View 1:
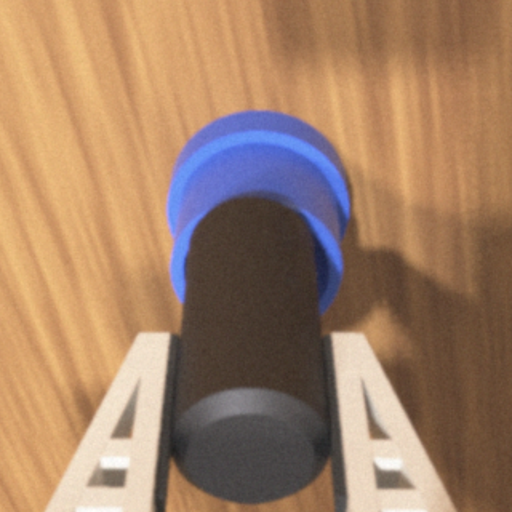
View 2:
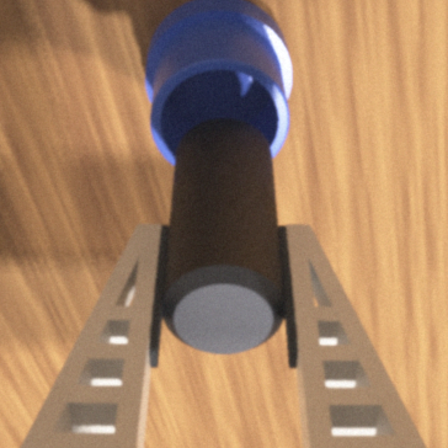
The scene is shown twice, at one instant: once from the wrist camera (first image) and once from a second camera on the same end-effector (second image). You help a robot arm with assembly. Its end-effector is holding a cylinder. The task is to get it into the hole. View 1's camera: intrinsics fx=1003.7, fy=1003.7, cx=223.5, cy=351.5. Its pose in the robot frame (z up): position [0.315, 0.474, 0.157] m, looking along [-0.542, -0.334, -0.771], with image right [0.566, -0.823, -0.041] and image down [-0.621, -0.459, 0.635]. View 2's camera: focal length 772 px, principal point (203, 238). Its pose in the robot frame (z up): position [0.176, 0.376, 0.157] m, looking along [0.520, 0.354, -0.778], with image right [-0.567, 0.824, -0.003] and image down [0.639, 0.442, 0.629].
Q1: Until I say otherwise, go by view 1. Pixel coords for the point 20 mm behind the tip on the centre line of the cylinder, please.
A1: (250, 324)
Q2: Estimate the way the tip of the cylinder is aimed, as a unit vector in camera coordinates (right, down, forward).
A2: [0.02, -0.63, 0.77]
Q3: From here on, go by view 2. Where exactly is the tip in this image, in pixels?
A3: (223, 154)
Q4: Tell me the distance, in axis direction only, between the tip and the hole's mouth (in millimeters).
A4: 1.3
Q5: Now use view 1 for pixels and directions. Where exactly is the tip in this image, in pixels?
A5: (250, 244)
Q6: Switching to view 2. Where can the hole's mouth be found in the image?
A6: (219, 123)
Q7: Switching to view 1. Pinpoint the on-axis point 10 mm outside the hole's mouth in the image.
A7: (254, 311)
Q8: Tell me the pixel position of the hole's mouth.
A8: (256, 273)
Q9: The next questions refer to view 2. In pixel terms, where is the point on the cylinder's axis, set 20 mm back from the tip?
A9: (223, 215)
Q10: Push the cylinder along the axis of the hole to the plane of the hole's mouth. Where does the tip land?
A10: (223, 151)
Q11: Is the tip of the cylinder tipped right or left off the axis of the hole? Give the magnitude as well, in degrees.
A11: 1 deg right
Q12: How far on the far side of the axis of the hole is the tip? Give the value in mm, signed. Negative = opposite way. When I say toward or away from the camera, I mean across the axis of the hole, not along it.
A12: 6.4
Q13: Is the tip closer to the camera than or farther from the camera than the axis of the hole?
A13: Farther
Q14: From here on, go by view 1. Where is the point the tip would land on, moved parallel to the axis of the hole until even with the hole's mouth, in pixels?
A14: (251, 240)
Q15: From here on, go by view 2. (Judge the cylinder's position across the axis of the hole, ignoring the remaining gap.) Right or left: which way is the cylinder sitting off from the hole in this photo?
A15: right
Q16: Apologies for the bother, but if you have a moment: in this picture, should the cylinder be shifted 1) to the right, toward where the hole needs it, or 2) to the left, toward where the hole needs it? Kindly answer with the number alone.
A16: 2
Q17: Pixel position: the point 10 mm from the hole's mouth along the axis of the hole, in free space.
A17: (220, 151)
